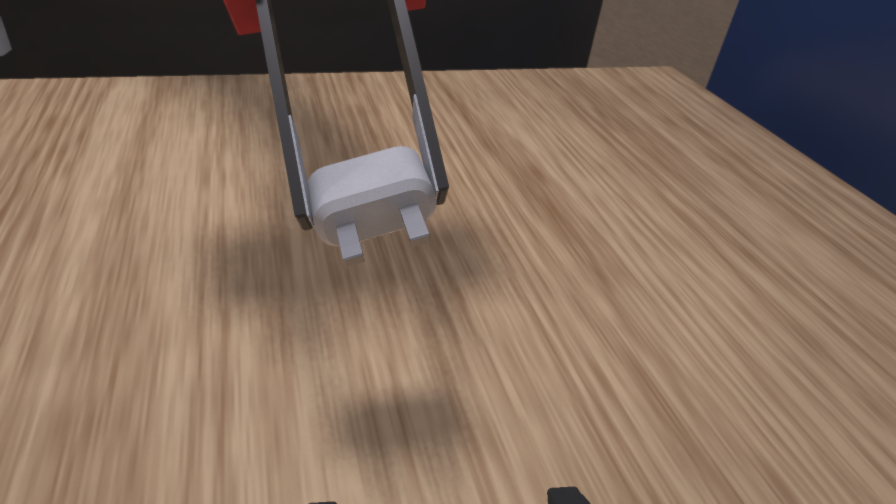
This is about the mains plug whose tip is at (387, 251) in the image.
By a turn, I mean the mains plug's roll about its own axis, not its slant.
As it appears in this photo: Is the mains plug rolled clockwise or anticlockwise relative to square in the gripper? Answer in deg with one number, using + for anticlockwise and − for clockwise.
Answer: +5
